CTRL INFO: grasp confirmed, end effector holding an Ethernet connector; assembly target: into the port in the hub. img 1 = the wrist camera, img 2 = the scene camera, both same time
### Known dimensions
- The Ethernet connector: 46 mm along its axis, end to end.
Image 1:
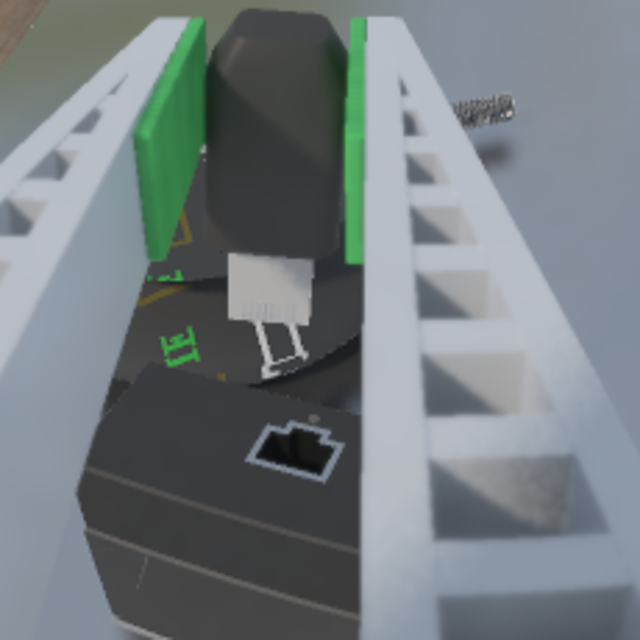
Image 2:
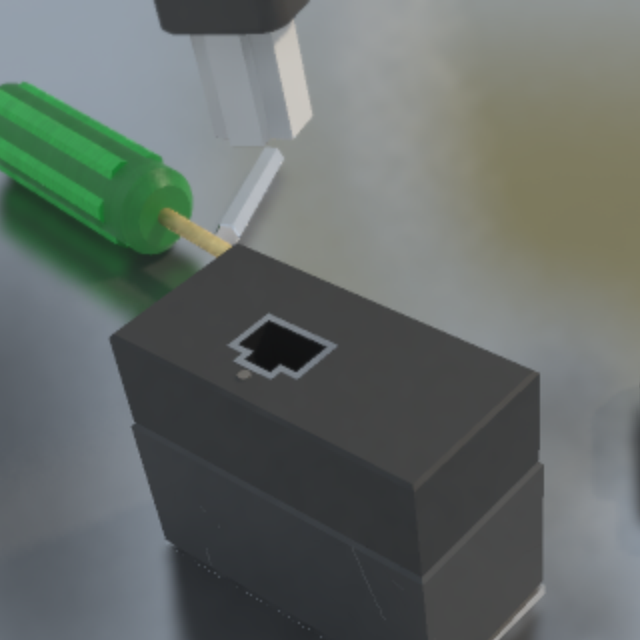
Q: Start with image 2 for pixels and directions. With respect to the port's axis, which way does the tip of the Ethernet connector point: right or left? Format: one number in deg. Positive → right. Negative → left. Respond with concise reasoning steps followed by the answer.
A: Tip at (264, 128)
10 mm back along its center line: (247, 54)
If it were straight, that would be at (252, 56)
The difference has a component of 4.3 px left
At about 7.77 px/mm, that's 4.3 / 7.77 = 0.6 mm
Its back end leans asin(0.6 / 10) = 3° that way, so its tip points right
Final answer: +3
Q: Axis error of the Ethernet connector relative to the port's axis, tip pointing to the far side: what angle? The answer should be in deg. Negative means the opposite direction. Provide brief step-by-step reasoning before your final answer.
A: Tip at (264, 128)
10 mm back along its center line: (247, 54)
If it were straight, that would be at (252, 56)
The difference has a component of 4.0 px to the far side
At about 3.73 px/mm, that's 4.0 / 3.73 = 1.1 mm
Its back end leans asin(1.1 / 10) = 6° that way, so its tip points to the near side
Final answer: -6
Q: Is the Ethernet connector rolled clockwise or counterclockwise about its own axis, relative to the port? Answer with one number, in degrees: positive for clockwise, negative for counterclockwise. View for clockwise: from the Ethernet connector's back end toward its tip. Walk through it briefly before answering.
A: Across its tip, its midline runs from (226, 127) to (303, 129)
Matched to the port, that would run from (234, 121) to (295, 135)
So it's rolled about 19° counterclockwise
Final answer: -19
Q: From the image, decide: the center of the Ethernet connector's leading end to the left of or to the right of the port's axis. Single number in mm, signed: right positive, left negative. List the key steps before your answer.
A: Tip at (264, 128), port at (282, 345)
Gap along the axis ≈ 34.4 mm
Pushed straight in, it lands at (298, 334)
Its miss has a component of 17.8 px right
Scale that way ≈ 6.52 px/mm
Offset = 17.8 / 6.52 = 2.7 mm
Final answer: +2.7
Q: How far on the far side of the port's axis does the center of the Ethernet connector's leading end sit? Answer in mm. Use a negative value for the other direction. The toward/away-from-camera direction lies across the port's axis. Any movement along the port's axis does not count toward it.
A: +2.1
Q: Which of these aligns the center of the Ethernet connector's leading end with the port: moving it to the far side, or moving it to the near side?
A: Near side
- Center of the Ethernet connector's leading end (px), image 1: (270, 308)
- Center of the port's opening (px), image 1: (295, 452)
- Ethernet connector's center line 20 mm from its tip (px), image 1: (274, 198)
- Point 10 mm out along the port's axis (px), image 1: (291, 411)
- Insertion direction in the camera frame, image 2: [0.08, 0.65, 0.76]
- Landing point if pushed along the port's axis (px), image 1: (285, 466)
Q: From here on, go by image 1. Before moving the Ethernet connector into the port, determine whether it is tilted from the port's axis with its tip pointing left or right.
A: Left
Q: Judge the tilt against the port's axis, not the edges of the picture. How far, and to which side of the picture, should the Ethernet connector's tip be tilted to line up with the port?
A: 5° to the right
